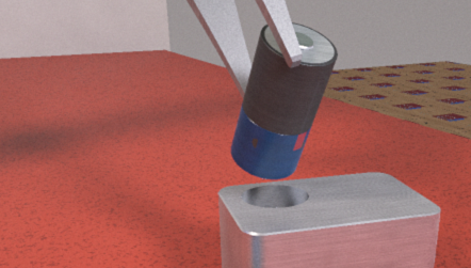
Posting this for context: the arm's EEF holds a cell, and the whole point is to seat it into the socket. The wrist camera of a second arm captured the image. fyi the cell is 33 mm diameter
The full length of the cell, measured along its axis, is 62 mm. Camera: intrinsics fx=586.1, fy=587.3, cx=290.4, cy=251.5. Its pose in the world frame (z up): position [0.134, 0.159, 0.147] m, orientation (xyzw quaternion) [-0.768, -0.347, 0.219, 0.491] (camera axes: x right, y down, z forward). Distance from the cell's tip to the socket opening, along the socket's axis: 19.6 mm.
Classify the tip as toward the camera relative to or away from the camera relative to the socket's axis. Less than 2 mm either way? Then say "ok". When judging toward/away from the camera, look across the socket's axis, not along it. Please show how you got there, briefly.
Tip at (264, 157), socket at (275, 195)
Gap along the axis ≈ 19.6 mm
Pushed straight in, it lands at (264, 195)
Its miss has a component of 0.5 px away from the camera
Scale that way ≈ 0.68 px/mm
Offset = 0.5 / 0.68 = 0.7 mm
So: ok

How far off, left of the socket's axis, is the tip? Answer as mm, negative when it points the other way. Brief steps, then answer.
Tip at (264, 157), socket at (275, 195)
Gap along the axis ≈ 19.6 mm
Pushed straight in, it lands at (264, 195)
Its miss has a component of 10.5 px left
Scale that way ≈ 2.02 px/mm
Offset = 10.5 / 2.02 = 5.2 mm
So: 5.2

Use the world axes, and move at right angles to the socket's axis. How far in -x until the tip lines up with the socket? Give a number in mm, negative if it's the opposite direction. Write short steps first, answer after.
Move right ≈ 5.2 mm, along [0.63, 0.77, 0.00]
Move away from the camera ≈ -0.7 mm, along [-0.77, 0.63, 0.00]
x: 5.2 × 0.63 + -0.7 × -0.77 = 3.8 mm
So: -3.8

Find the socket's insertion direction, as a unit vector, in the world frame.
[0.00, 0.00, -1.00]

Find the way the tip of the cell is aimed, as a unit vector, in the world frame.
[-0.45, 0.04, -0.89]

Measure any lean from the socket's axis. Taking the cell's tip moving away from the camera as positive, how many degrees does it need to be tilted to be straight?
-23°

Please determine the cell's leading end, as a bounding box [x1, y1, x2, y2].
[230, 135, 296, 180]

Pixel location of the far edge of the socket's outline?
(274, 185)

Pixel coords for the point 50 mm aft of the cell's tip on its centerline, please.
(292, 65)

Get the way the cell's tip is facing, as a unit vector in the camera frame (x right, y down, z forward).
[-0.27, 0.65, 0.71]

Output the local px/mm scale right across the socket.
2.0

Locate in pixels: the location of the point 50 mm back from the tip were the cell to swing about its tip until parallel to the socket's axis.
(262, 47)
